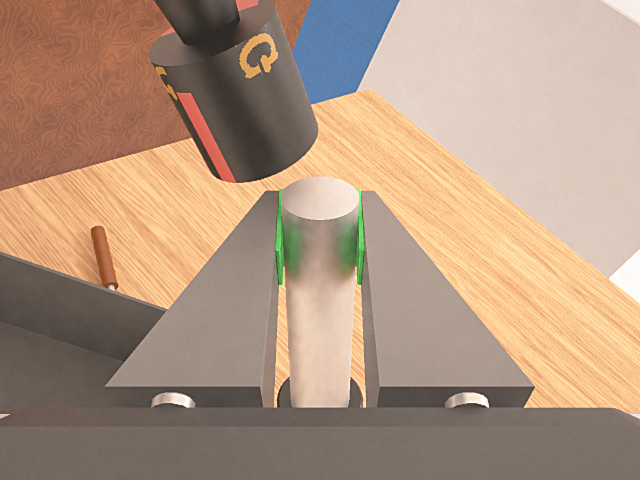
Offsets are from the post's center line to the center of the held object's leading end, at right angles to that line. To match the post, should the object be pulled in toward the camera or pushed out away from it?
Pulled in

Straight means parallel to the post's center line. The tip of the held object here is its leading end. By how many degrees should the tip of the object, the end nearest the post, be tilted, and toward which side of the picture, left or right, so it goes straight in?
18° to the left

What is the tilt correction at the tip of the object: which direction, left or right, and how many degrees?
Left, 18°

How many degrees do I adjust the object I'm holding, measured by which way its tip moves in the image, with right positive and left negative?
-18°

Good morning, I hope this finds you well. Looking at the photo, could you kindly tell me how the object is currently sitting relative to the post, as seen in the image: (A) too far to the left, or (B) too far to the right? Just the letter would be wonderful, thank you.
A

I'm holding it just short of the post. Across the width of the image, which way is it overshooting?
To the left.

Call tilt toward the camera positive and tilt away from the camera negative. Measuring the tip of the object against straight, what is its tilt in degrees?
-4°

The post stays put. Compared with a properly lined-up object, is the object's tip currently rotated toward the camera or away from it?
The tip is rotated 4° away from the camera.
